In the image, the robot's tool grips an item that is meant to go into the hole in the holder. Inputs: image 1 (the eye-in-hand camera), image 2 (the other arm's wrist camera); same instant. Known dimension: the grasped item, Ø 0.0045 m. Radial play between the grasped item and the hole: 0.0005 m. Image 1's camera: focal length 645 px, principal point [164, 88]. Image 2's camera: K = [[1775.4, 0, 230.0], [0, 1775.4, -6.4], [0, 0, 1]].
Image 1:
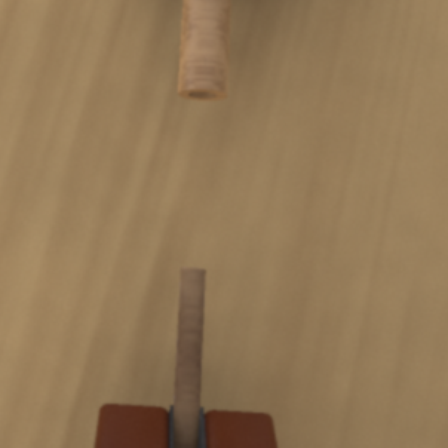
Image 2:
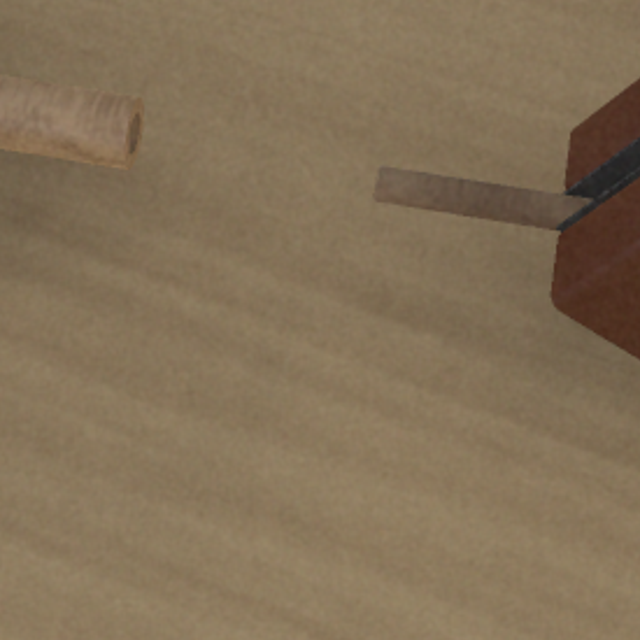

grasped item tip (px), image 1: [193, 268]
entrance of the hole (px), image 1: [202, 95]
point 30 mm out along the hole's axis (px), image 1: [194, 262]
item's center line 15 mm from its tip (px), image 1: [188, 358]
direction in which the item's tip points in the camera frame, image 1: [0.06, -0.97, 0.24]
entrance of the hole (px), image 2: [134, 133]
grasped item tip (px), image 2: [376, 183]
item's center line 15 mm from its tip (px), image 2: [497, 202]
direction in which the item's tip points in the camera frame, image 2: [-0.97, -0.14, 0.18]
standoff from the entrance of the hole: 31 mm
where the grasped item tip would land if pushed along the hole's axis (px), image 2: [135, 144]
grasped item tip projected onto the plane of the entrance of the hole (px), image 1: [201, 97]
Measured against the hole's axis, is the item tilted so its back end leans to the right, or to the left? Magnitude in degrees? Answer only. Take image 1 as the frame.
0°
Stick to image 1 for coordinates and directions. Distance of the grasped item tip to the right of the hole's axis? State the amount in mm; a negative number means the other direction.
0
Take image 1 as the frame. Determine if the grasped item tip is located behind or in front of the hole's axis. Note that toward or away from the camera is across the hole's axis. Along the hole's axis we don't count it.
behind
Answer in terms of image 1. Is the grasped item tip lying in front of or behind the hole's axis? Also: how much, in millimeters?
behind, 2 mm
